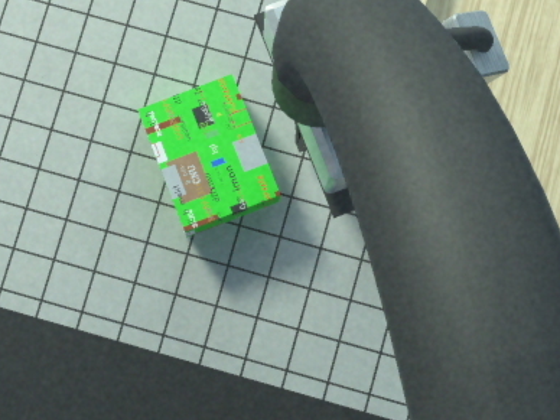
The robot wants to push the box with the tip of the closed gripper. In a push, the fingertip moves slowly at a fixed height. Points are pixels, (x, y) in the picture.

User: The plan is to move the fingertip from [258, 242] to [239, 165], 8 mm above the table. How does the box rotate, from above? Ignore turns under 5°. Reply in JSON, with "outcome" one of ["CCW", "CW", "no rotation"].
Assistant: {"outcome": "CCW"}
